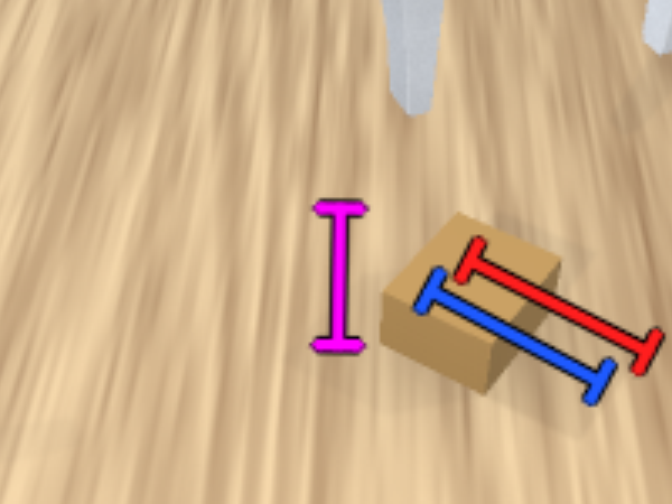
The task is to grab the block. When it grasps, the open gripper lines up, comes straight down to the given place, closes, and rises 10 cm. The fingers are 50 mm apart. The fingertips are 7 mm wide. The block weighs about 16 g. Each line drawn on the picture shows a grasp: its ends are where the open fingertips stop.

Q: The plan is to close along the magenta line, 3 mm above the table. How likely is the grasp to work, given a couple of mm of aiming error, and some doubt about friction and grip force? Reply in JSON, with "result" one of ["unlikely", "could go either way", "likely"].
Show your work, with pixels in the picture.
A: Open fingertips: (337, 345) and (340, 208)
Way in: clear.
Between the pads: nothing. They close 6 mm to the side of it.
Answer: {"result": "unlikely"}
